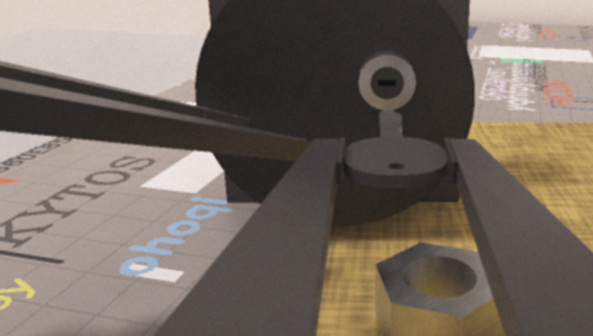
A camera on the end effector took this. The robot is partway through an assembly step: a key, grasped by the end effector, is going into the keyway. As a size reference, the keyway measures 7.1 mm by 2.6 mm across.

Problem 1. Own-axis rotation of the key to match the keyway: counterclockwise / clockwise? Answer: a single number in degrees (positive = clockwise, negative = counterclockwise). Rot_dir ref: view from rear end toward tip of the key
0
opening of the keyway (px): [387, 83]
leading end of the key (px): [390, 112]
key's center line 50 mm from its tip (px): [396, 176]
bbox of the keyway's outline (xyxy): [377, 79, 396, 86]
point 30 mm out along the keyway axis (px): [389, 105]
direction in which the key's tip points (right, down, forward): [0.00, -0.34, 0.94]
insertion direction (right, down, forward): [0.00, -0.34, 0.94]
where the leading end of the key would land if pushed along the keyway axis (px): [387, 83]
